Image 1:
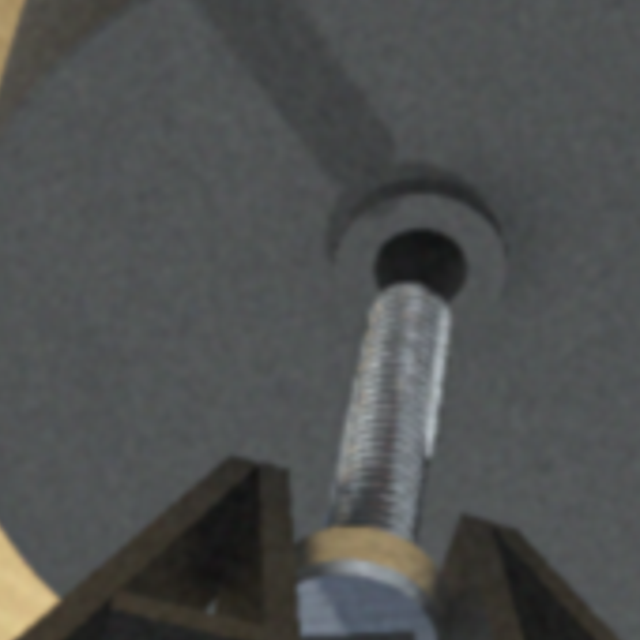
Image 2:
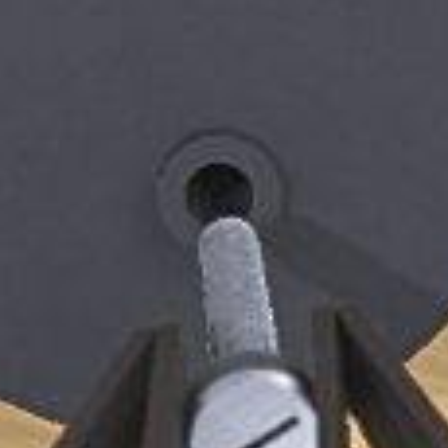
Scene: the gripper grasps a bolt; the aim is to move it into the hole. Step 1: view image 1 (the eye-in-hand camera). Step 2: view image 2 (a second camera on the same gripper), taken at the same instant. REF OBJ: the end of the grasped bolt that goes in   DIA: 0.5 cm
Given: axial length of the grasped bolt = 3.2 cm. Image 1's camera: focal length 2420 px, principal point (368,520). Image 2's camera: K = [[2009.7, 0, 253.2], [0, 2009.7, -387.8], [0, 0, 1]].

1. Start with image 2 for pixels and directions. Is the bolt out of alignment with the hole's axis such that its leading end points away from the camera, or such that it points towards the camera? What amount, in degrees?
Away, 1 degree
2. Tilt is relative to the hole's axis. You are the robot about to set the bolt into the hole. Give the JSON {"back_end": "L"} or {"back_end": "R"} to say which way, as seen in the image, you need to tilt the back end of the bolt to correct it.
{"back_end": "L"}
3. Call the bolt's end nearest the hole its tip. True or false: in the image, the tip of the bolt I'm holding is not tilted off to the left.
False
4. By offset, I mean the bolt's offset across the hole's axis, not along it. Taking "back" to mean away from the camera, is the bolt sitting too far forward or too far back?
too far back
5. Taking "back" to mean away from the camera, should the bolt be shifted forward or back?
forward
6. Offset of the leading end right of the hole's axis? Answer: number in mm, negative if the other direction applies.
1.2
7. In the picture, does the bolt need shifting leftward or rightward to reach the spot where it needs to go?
It needs shifting leftward.
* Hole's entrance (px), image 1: (420,269)
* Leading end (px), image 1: (410,317)
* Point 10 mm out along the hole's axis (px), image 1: (421,353)
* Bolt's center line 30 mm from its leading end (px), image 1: (356,615)
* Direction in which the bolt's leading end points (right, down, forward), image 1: [0.10, -0.57, 0.82]
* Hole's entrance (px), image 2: (219,196)
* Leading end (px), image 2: (229,245)
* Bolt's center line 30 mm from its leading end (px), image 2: (253,424)
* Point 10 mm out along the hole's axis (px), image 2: (213,244)
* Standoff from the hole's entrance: 7.9 mm
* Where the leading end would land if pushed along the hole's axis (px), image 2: (232,206)
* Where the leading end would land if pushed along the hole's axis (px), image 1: (410,251)
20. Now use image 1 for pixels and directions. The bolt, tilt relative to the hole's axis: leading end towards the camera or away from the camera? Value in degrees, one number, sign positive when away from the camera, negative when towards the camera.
2
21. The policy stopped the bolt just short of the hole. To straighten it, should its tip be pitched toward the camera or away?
Its tip should be pitched toward the camera.
